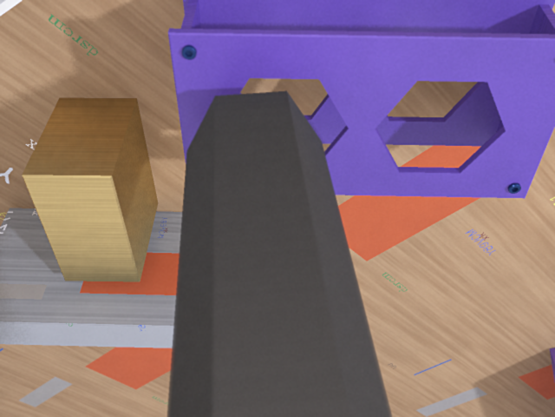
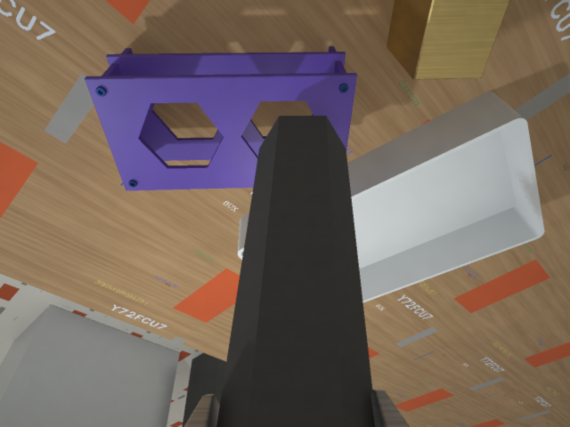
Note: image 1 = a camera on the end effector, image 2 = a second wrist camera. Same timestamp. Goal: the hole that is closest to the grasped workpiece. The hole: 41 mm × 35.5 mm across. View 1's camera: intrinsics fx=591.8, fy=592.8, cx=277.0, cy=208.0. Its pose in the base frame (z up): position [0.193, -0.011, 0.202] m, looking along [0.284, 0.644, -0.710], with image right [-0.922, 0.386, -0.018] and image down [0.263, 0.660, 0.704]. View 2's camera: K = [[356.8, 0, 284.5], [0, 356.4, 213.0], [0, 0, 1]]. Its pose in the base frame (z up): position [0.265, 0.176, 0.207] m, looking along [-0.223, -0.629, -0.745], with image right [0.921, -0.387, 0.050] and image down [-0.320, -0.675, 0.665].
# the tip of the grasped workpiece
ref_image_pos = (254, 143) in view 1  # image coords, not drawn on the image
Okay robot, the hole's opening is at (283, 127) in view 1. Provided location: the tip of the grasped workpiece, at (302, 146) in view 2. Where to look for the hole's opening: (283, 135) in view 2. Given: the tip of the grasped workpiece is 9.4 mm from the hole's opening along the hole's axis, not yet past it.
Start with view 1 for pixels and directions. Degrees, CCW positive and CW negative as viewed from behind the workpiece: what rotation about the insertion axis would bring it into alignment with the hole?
-2.1°

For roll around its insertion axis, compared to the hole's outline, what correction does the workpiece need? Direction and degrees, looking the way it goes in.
Clockwise 2.1°

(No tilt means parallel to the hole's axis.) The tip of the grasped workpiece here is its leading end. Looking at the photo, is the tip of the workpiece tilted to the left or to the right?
To the left.

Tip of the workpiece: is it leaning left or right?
Left.

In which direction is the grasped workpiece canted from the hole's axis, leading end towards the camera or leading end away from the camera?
Away

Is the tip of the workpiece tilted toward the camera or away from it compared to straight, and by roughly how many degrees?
Away from the camera, 6.3°

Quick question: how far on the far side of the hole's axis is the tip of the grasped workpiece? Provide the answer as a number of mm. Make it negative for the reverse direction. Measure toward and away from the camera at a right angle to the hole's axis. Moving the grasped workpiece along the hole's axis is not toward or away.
-0.4

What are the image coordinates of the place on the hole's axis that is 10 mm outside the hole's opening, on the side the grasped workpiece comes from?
(283, 147)

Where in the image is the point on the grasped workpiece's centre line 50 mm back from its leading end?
(264, 257)

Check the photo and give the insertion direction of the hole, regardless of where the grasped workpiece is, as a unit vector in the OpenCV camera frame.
[0.02, -0.70, 0.71]

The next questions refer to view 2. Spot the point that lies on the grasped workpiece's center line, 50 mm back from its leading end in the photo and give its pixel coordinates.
(300, 228)

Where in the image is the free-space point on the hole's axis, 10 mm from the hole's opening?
(284, 146)

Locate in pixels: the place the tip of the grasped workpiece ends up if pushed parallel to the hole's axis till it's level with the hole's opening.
(300, 136)

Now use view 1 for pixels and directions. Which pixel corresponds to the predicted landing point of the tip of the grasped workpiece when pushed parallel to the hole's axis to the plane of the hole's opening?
(255, 125)
